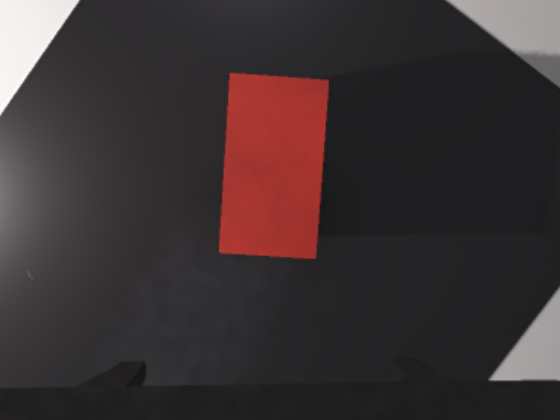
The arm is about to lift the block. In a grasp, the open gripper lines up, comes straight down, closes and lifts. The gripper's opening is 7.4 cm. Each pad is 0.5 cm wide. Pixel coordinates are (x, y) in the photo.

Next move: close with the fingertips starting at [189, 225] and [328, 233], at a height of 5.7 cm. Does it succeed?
Yes.
